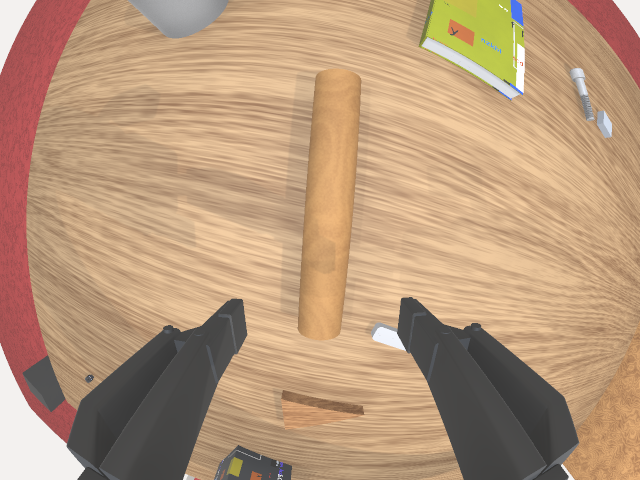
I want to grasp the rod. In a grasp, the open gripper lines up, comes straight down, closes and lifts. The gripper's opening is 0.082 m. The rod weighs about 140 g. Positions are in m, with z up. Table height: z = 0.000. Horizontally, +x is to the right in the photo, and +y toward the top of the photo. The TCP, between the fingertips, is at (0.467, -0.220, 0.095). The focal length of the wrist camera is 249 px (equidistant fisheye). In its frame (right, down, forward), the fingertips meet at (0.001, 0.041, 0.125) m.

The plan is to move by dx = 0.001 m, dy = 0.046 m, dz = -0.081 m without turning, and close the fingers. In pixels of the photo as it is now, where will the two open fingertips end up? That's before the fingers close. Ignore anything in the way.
(271, 218) and (373, 217)

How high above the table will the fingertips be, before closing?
0.013 m

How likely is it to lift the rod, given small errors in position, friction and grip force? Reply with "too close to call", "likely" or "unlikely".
likely
